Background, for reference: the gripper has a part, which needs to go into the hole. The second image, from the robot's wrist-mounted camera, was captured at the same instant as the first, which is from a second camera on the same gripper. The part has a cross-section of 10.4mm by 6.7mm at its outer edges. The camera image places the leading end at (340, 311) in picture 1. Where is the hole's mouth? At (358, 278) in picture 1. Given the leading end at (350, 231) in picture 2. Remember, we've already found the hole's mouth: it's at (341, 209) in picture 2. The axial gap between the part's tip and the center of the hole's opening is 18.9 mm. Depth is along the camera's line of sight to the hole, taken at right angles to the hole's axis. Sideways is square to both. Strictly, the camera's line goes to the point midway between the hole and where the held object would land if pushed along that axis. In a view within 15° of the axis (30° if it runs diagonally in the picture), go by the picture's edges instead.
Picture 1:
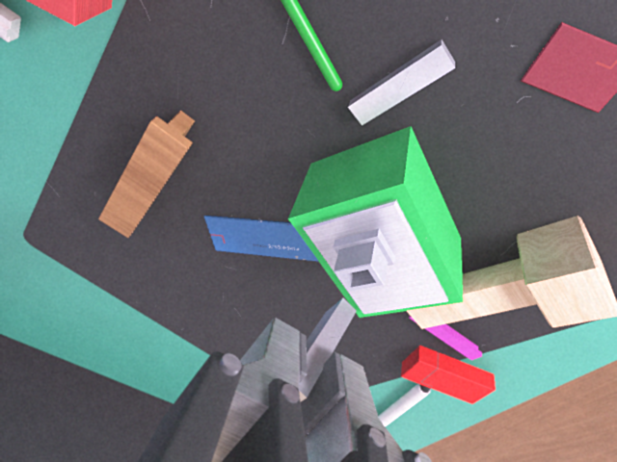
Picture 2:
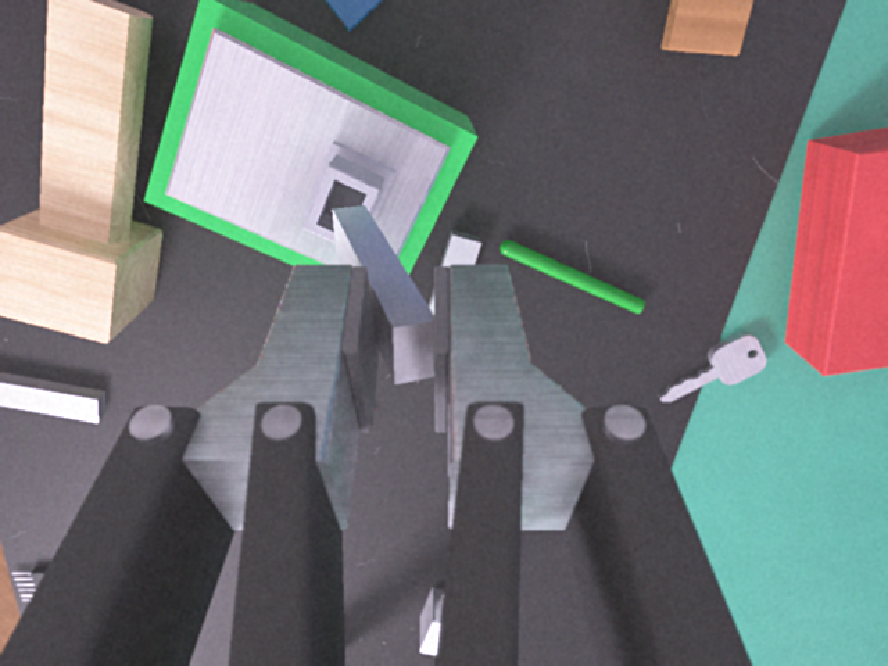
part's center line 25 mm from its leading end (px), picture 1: (314, 353)
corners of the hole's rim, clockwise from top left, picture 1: (341, 274), (367, 269), (376, 282), (350, 287)
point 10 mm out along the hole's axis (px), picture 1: (355, 298)
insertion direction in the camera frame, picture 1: [0.23, -0.67, 0.71]
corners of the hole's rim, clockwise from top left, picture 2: (334, 179), (366, 194), (347, 238), (316, 224)
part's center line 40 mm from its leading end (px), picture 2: (407, 337)
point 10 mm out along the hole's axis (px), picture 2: (334, 221)
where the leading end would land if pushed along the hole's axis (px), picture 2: (360, 207)
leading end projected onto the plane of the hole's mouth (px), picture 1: (349, 273)
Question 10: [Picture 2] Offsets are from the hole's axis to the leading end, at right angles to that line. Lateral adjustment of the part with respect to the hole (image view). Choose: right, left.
Left
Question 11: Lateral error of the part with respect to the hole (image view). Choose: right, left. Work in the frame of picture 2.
Right
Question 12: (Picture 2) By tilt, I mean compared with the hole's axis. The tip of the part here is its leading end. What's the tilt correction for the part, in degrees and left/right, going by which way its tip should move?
21° right
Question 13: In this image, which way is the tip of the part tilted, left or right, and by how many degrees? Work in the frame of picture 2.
Left, 21 degrees
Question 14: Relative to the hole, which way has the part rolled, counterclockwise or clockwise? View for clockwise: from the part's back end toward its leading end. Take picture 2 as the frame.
counterclockwise
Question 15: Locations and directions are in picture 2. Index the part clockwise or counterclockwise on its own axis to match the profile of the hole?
clockwise
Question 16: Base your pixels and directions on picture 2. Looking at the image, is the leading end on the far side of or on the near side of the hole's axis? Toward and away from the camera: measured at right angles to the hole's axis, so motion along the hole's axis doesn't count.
near side
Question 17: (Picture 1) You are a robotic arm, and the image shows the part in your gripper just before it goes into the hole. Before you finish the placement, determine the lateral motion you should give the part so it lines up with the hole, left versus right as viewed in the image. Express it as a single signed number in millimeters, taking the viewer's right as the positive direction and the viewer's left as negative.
+4.1 mm
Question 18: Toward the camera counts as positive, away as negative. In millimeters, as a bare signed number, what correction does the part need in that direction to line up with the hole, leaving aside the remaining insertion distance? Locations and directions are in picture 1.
-1.8
